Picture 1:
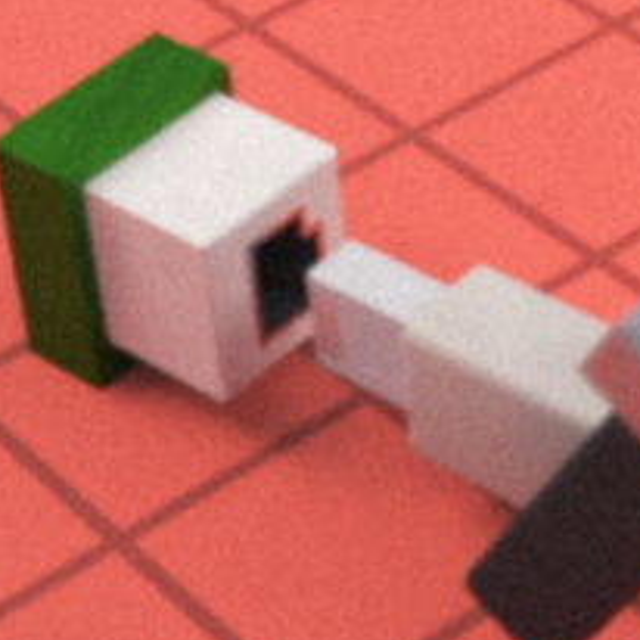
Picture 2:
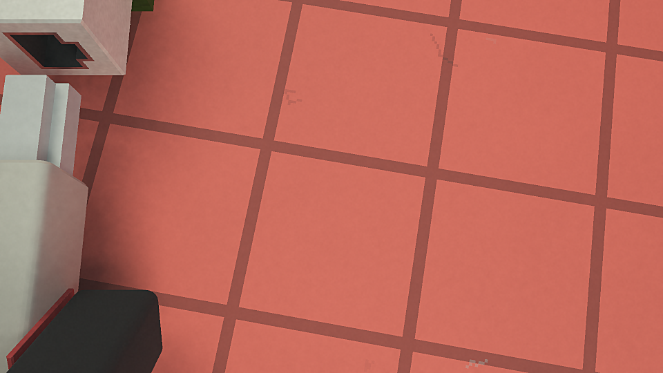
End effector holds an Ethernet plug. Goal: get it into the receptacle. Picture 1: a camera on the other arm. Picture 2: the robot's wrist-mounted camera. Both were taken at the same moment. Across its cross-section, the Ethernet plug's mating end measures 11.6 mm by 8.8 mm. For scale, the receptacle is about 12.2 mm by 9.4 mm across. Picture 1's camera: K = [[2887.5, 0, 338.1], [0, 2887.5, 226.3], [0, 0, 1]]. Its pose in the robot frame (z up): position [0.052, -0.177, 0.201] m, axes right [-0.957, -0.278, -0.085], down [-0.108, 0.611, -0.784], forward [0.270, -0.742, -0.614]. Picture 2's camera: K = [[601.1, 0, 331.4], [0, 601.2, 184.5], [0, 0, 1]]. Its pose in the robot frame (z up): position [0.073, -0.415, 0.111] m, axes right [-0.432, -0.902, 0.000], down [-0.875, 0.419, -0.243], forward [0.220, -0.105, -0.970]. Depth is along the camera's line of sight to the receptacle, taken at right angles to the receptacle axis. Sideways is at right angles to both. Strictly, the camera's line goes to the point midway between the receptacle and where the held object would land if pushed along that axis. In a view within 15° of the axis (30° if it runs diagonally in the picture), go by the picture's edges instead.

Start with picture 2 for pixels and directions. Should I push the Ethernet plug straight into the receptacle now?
Yes. It's lined up and straight, so push it straight in.
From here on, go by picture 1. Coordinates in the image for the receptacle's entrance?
(281, 277)
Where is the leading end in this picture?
(332, 300)
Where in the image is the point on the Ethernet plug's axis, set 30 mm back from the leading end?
(567, 418)
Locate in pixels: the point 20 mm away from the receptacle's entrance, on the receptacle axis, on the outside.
(430, 352)
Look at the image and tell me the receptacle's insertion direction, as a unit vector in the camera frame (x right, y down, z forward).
[-0.74, -0.36, 0.56]
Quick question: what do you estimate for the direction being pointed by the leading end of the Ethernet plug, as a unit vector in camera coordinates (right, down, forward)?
[-0.74, -0.36, 0.56]
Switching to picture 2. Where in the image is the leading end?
(43, 88)
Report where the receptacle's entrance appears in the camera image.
(48, 51)
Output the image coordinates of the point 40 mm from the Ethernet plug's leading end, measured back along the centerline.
(13, 330)
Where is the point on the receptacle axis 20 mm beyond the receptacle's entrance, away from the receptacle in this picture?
(34, 162)
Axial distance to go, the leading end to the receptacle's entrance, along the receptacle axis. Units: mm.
7 mm
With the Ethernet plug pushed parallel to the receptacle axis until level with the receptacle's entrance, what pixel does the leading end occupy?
(47, 50)
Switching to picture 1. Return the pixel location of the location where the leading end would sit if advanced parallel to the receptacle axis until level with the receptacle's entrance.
(281, 275)
